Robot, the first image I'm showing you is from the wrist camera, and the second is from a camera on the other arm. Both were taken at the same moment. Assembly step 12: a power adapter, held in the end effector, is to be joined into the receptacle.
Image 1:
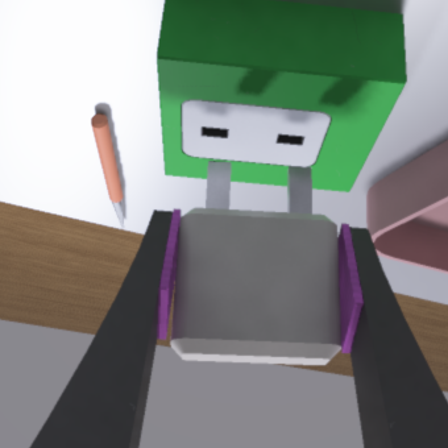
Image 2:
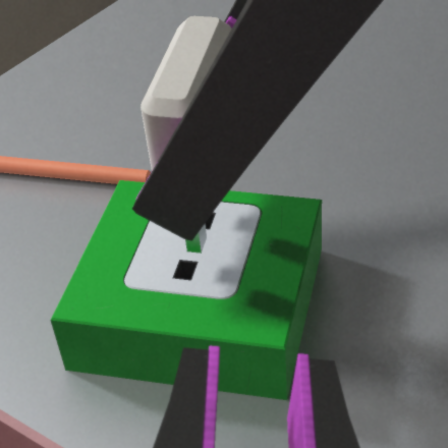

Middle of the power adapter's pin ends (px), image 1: (259, 166)
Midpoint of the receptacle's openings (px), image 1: (252, 136)
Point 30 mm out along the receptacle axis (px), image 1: (246, 232)
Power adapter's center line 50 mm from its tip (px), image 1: (255, 349)
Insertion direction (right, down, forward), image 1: [0.06, -0.90, 0.44]
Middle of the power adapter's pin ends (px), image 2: (206, 218)
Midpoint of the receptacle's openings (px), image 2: (195, 244)
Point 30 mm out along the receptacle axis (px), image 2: (184, 161)
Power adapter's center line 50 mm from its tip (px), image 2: (188, 63)
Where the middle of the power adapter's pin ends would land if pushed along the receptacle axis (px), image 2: (210, 251)
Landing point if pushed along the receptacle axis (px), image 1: (261, 127)
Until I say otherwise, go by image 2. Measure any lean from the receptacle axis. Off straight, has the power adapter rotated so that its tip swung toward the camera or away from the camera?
Away from the camera
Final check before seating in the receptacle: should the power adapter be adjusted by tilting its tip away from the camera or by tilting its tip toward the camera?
It should be adjusted by tilting its tip 2° toward the camera.
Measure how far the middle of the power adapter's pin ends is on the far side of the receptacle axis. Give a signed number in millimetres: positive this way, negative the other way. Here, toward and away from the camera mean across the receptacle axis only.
-3.7
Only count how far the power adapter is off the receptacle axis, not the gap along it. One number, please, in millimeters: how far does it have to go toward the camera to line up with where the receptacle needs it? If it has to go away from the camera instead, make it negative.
-3.7 mm
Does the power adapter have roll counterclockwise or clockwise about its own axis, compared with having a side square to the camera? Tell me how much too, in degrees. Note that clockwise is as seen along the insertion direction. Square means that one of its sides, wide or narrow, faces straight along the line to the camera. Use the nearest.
Clockwise, 18 degrees
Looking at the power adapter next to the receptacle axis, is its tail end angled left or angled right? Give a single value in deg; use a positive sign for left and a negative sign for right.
1
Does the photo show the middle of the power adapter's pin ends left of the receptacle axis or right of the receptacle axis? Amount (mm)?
Right, 4.2 mm
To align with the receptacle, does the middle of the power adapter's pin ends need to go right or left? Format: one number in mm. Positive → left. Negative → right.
4.2
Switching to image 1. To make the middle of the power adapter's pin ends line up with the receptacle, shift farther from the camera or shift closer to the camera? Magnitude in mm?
Farther, 5.0 mm
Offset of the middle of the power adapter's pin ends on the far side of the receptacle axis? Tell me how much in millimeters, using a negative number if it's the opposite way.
-5.0
